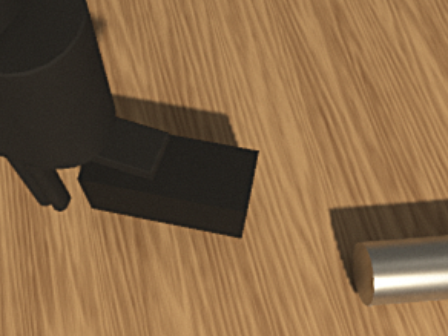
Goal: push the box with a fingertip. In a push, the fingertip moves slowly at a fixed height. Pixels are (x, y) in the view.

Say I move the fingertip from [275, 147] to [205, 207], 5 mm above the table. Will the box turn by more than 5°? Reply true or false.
true
